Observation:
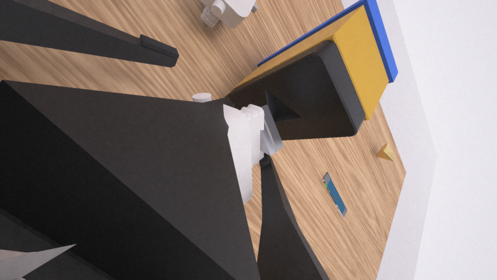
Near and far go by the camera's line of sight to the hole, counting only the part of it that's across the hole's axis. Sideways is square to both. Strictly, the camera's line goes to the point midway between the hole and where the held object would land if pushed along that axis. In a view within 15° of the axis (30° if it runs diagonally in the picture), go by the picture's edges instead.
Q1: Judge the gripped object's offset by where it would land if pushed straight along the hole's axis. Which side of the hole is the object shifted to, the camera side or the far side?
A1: The camera side, 2 mm.

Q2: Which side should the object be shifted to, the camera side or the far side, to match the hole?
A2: The far side, 2 mm.

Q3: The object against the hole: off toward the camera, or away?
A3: toward the camera

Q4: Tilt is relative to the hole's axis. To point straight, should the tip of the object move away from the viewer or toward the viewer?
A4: toward

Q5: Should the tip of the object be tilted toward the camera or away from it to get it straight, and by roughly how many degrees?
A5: Toward the camera, 11°

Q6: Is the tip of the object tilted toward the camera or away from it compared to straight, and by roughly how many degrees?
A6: Away from the camera, 11°

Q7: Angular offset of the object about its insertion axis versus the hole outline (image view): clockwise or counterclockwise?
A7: clockwise

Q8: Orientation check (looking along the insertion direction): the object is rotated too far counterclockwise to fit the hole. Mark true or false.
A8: False

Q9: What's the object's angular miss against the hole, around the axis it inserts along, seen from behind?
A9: 27 degrees clockwise

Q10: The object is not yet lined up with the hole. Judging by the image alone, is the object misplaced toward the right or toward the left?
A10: Toward the right

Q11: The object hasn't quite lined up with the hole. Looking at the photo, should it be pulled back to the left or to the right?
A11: It should be pulled back to the left.

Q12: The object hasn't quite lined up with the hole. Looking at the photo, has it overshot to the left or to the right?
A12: It has overshot to the right.

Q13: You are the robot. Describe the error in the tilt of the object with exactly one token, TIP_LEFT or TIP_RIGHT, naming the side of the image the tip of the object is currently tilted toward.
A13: TIP_RIGHT

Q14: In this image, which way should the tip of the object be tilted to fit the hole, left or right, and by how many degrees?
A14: Left, 14 degrees

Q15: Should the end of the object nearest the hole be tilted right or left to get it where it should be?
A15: left
